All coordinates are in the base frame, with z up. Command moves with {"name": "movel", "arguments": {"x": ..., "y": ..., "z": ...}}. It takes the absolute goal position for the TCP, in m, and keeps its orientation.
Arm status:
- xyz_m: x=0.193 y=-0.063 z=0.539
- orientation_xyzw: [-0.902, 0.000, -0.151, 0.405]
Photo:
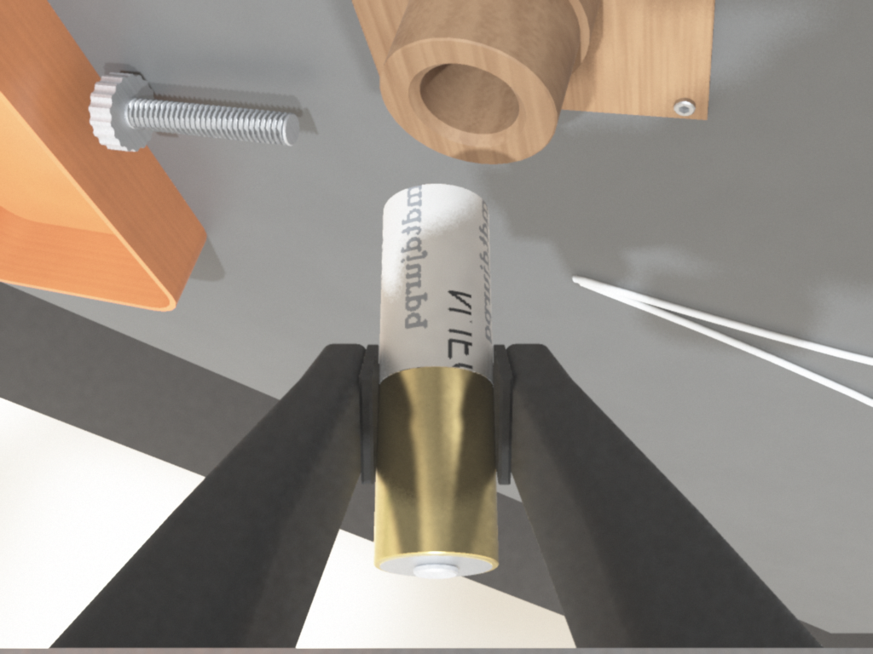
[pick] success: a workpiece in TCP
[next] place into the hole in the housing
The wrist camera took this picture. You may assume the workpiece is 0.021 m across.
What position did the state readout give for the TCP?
x=0.193 y=-0.063 z=0.539
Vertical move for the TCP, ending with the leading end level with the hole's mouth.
{"name": "movel", "arguments": {"x": 0.193, "y": -0.063, "z": 0.512}}
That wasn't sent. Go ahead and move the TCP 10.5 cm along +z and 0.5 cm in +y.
{"name": "movel", "arguments": {"x": 0.193, "y": -0.058, "z": 0.644}}
